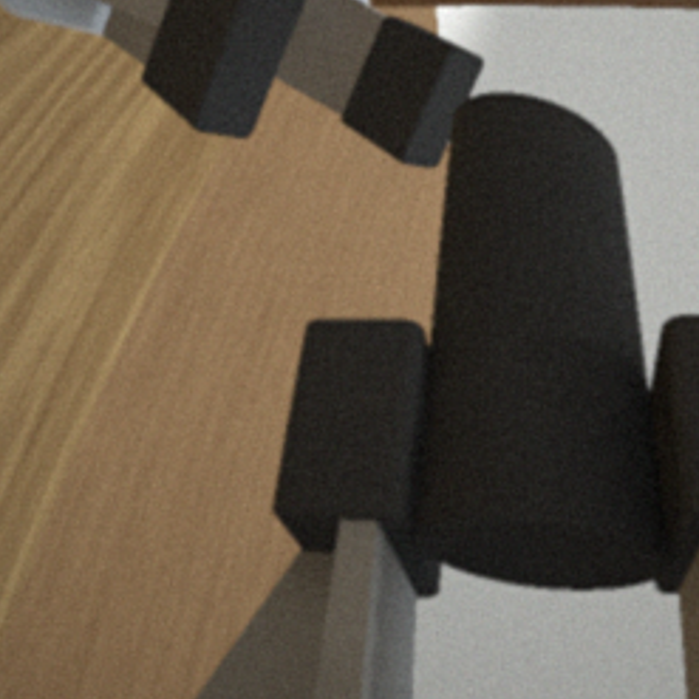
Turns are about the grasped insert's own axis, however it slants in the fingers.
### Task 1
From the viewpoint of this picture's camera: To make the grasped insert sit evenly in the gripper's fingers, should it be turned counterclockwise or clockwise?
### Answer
Counterclockwise

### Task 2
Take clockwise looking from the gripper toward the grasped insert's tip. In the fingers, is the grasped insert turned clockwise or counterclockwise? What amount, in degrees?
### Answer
31 degrees clockwise

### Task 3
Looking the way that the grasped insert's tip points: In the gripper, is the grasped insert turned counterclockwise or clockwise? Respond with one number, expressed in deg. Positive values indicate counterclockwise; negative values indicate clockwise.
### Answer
-31

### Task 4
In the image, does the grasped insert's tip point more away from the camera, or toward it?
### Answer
Away
